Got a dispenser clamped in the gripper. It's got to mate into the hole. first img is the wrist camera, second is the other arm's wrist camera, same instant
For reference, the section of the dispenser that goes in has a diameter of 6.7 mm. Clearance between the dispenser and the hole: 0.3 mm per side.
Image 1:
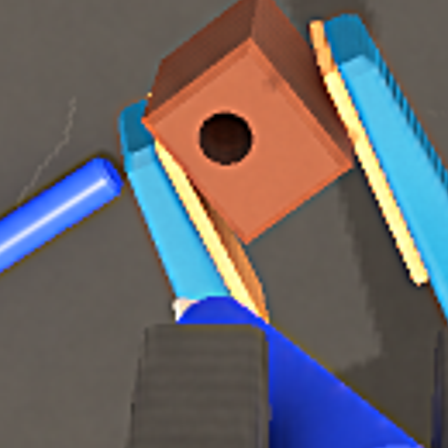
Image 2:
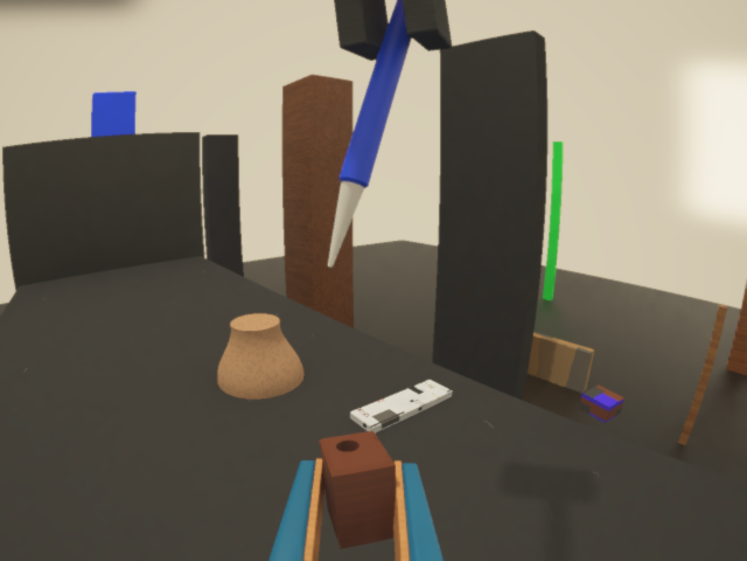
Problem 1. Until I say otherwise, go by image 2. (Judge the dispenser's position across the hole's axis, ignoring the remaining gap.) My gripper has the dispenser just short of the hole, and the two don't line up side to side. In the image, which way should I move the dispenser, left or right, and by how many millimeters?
Right, 2 mm
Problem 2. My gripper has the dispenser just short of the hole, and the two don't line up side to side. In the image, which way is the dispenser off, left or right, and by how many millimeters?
Left, 2 mm
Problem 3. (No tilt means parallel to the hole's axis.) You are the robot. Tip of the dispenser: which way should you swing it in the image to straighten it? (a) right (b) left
a
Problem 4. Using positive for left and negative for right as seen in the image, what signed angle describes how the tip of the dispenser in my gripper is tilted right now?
18°
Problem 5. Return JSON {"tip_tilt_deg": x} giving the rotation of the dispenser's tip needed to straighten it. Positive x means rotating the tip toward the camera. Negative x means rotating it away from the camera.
{"tip_tilt_deg": -7}
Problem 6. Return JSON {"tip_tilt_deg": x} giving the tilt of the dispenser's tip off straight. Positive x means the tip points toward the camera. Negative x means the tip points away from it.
{"tip_tilt_deg": 7}
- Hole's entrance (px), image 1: (225, 138)
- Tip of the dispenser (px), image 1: (180, 304)
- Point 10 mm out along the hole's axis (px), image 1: (220, 163)
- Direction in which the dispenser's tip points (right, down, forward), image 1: [-0.23, -0.20, 0.95]
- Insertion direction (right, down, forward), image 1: [-0.01, -0.44, 0.90]
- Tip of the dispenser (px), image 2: (330, 266)
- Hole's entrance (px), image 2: (347, 445)
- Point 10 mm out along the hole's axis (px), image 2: (345, 417)
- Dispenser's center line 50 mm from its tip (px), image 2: (377, 102)
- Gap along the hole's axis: 55 mm
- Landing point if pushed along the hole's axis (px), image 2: (342, 446)
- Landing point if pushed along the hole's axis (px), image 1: (214, 143)
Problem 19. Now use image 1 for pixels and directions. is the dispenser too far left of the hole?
yes
